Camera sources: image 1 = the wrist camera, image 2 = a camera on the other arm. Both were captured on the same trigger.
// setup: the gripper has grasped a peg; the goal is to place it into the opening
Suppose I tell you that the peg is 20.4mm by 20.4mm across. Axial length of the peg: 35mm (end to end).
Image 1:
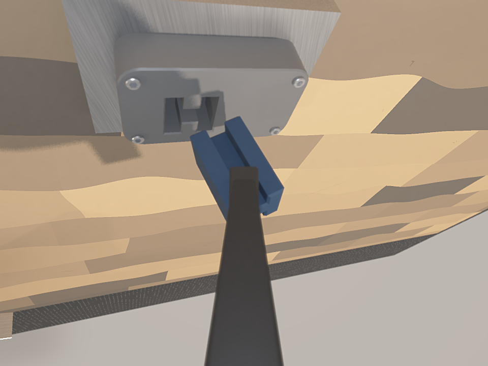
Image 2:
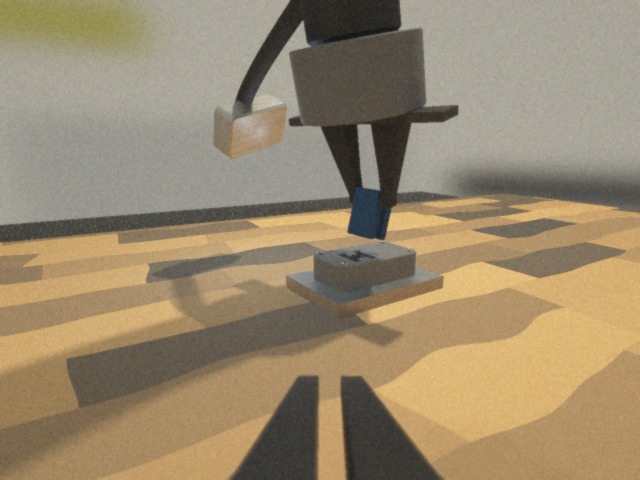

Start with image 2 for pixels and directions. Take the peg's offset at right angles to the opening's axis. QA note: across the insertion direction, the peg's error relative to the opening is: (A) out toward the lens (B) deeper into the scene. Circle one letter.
B
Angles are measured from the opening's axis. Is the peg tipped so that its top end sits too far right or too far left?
right
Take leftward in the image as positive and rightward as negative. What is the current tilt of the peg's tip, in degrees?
10°
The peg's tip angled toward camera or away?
toward
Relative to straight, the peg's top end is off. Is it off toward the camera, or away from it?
away
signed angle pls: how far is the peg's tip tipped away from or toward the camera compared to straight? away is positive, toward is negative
-9°
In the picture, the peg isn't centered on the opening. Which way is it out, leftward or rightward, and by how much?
Rightward, 5.1 mm
